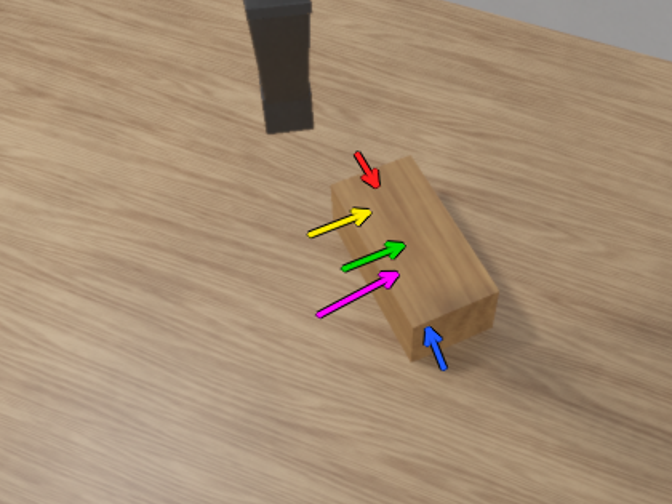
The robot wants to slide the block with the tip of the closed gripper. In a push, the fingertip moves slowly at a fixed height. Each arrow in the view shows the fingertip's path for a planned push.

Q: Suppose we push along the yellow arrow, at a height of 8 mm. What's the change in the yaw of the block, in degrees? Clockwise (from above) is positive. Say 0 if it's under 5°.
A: 23
